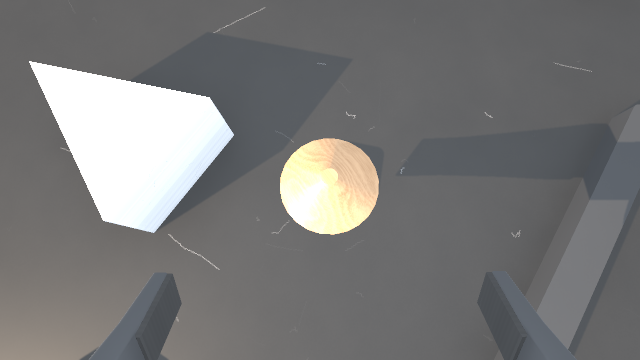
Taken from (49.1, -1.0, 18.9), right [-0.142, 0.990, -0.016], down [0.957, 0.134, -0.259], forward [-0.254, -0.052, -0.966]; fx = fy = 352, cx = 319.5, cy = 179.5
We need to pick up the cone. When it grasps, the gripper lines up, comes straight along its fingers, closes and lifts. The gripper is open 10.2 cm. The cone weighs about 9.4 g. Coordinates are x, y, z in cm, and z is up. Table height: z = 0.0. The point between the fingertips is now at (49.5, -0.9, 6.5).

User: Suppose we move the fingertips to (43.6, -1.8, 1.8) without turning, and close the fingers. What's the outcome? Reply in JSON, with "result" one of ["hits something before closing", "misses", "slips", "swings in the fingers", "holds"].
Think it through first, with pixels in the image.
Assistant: Open fingertips: (225, 163) and (425, 161)
Their height above the table: 1.8 cm
Way in: clear.
The fingers overlap it by 0.6 cm from their tips.
They meet a corner or a slope.
That's too steep for friction to hold.
Answer: {"result": "slips"}
